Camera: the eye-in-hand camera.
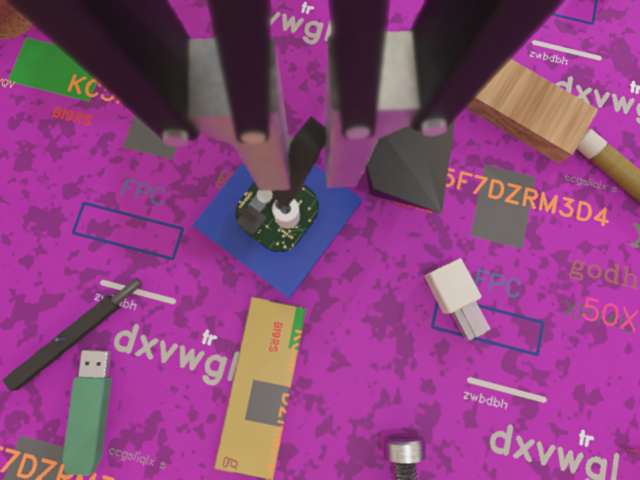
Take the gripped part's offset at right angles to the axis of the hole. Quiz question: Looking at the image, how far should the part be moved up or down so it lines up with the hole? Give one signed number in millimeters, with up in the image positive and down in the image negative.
+3.7 mm
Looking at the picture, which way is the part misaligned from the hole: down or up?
Down
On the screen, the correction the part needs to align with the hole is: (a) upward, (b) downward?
(a) upward
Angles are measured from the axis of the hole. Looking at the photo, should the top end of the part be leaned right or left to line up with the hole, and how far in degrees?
Left, 10°
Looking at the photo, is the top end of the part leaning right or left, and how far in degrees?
Right, 10°
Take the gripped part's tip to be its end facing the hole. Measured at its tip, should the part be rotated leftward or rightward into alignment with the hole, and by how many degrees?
Rightward, 10°
